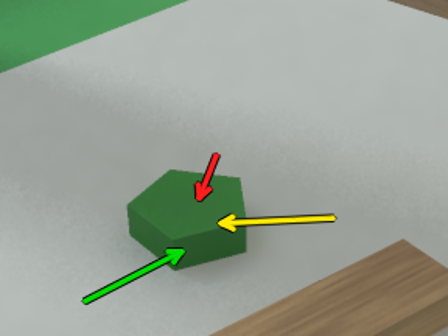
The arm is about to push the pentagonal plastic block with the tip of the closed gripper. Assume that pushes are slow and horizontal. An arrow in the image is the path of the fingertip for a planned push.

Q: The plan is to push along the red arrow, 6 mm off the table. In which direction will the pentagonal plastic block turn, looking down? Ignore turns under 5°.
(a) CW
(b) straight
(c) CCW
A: b
